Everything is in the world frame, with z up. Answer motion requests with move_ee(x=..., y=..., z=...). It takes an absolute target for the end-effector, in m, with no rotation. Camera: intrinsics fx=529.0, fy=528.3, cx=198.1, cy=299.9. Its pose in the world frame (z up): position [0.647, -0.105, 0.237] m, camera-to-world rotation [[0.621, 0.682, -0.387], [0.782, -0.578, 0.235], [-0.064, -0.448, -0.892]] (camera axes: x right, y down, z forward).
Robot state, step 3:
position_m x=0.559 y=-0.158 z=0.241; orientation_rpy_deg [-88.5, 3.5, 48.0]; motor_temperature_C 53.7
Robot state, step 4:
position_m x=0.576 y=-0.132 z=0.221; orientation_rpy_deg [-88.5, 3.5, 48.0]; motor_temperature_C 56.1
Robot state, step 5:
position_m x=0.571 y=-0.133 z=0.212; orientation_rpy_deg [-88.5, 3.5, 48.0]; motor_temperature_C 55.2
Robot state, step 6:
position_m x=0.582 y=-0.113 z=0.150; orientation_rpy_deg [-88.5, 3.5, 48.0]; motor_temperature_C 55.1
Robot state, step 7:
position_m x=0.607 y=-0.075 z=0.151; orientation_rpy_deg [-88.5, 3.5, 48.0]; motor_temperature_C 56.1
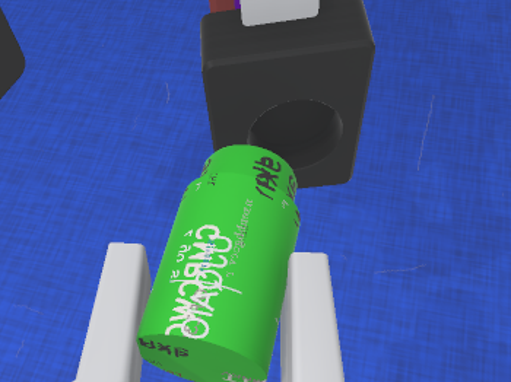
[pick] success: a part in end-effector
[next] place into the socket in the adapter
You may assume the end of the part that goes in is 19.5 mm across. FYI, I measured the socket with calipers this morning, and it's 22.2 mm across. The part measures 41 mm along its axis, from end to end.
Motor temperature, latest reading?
56.1 C
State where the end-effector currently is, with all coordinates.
x=0.607 y=-0.075 z=0.151
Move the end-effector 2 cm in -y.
move_ee(x=0.607, y=-0.095, z=0.151)
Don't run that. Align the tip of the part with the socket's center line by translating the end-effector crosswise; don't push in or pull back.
move_ee(x=0.614, y=-0.065, z=0.142)
